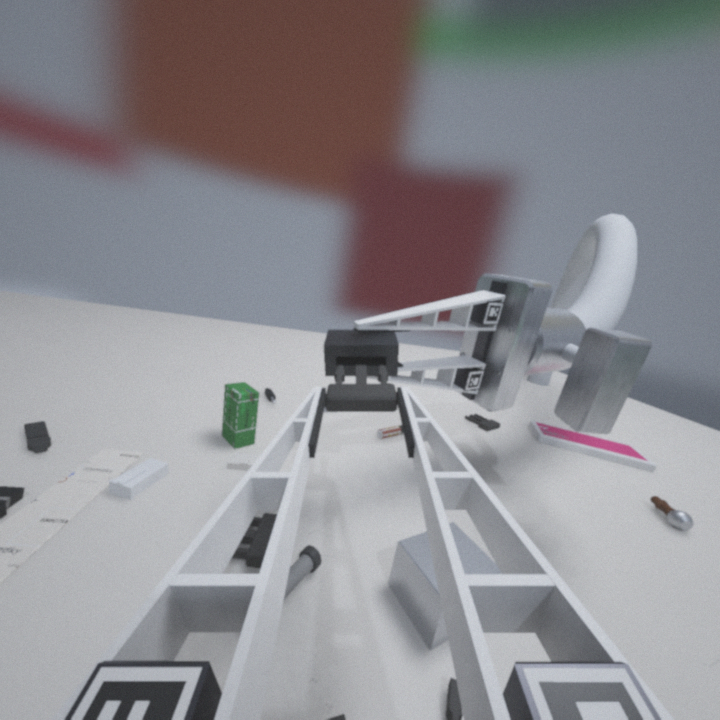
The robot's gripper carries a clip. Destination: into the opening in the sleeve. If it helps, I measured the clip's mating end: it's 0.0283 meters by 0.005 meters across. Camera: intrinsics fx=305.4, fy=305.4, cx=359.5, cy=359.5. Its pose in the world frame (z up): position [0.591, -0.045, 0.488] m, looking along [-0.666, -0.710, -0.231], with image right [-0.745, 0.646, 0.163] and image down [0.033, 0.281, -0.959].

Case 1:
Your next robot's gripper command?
It's lined up and straight, so push it straight in.

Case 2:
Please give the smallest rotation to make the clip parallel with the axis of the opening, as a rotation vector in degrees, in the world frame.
[0, 0, 0]

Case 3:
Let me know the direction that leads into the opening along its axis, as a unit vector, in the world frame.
[-0.62, -0.76, 0.18]

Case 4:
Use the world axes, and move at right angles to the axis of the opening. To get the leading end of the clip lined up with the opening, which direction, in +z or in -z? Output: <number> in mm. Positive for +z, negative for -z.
0

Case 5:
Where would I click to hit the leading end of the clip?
(361,369)

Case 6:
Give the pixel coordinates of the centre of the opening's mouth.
(361,361)

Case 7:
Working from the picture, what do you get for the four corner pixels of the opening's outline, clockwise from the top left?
(335,356), (386,356), (386,366), (336,366)

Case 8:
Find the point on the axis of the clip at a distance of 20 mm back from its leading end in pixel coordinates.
(361,387)

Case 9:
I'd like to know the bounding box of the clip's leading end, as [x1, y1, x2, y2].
[338, 365, 384, 373]

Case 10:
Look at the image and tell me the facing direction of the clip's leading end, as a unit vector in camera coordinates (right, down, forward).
[0.00, -0.41, 0.91]

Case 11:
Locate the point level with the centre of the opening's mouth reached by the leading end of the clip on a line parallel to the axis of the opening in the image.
(361,361)
